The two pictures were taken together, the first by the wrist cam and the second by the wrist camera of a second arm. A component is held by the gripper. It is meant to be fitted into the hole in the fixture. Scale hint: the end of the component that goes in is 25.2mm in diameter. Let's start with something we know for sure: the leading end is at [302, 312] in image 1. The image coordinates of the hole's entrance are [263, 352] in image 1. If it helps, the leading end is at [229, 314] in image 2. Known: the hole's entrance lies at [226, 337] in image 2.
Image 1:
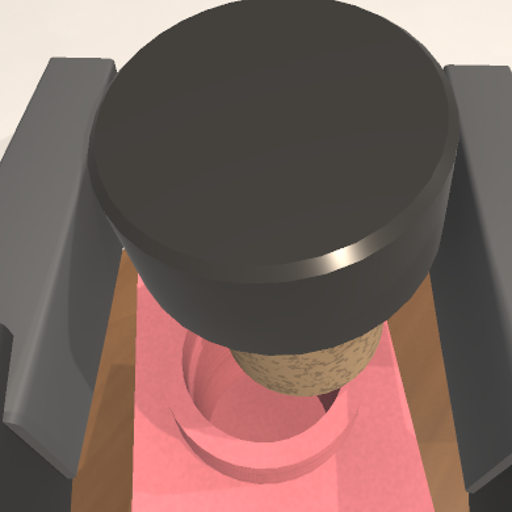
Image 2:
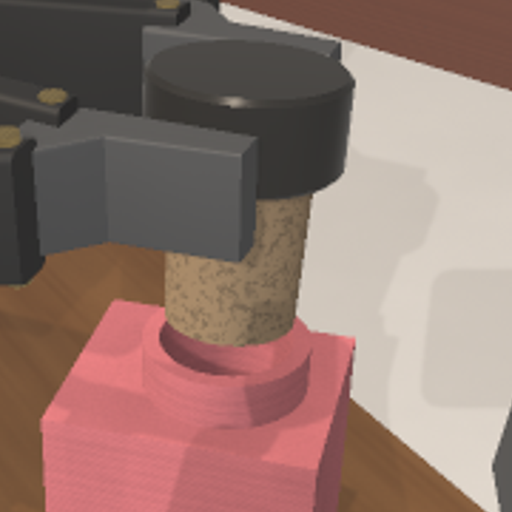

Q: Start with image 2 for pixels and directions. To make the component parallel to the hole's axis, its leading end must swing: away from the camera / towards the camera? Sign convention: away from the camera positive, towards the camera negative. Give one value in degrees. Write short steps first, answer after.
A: If it were straight, the component would be seen about 58° from end-on
It's seen about 63° from end-on
Its upper end leans 63 - 58 = 5° away from the camera, so its leading end points towards the camera
Answer: +5
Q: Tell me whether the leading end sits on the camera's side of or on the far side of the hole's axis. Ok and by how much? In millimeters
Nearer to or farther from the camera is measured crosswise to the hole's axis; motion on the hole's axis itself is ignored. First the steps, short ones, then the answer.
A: Image 2: leading end at [229, 314], hole at [226, 337]
Image 1: leading end at [302, 312], hole at [263, 352]
Let g be the gap along the axis, d the offset away from image 2's camera, and s the offset to the right in image 2
s ≈ 0.4 mm
In image 2 it looks 4.2 mm out along the axis: 0.84 g + 0.55 d = 4.2
In image 1 it looks 6.1 mm across the axis (right is positive): -0.97 d - 0.25 s = 6.1
Solving: g = 9.2 mm, d = -6.4 mm
Answer: 6.4 mm to the camera's side
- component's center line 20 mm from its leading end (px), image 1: [290, 245]
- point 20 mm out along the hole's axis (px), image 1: [259, 296]
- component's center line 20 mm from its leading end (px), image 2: [237, 214]
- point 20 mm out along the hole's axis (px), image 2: [230, 246]
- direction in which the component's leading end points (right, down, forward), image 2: [-0.04, 0.88, 0.48]
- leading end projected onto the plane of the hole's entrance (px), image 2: [227, 356]
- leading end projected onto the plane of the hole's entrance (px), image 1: [300, 337]
